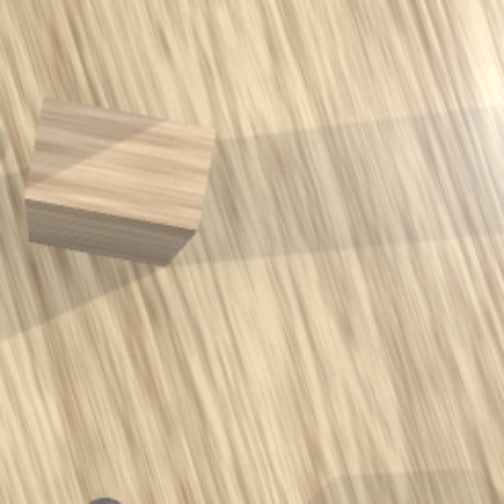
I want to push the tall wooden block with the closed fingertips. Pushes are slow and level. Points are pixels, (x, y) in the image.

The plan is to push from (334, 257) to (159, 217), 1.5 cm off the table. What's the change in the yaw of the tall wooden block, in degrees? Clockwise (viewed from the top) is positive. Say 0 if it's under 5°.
0
